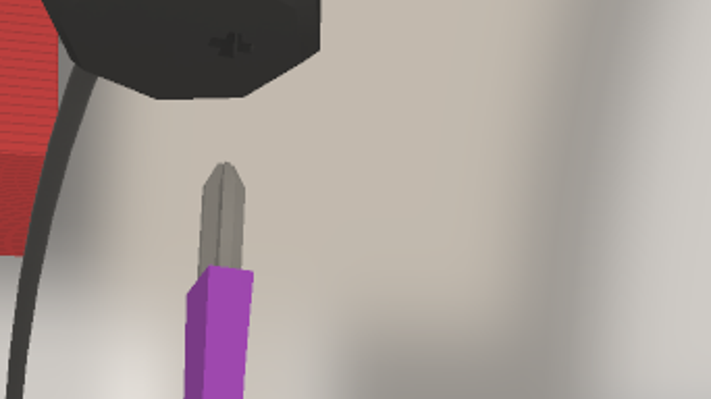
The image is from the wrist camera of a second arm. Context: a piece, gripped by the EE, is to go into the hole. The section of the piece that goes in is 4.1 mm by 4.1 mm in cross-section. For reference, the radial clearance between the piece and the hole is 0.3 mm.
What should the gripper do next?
It's lined up and straight, so slide it straight in.
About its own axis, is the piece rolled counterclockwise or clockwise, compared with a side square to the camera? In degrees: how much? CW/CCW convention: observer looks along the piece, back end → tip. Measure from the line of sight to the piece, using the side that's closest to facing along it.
Clockwise, 14 degrees
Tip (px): (225, 165)
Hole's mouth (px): (231, 45)
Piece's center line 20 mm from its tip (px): (214, 355)
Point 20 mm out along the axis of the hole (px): (221, 224)
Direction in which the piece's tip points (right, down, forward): [0.06, -0.97, 0.23]
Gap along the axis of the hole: 13.7 mm
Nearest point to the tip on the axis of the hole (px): (224, 166)
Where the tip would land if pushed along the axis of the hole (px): (231, 44)
